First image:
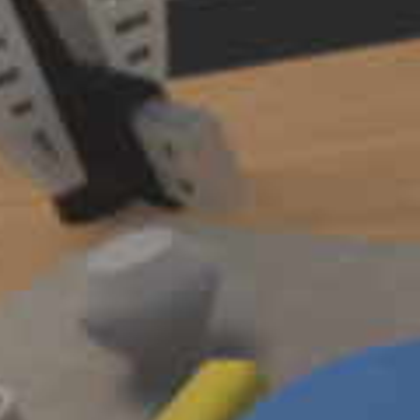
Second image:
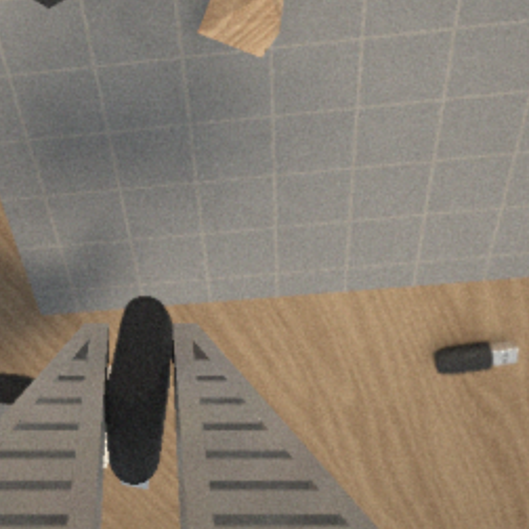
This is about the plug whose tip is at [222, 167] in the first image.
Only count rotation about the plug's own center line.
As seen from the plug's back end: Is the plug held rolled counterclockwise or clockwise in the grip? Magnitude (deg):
clockwise, 9.8°
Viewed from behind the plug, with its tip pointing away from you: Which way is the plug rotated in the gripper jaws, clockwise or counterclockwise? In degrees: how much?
clockwise, 9.8°
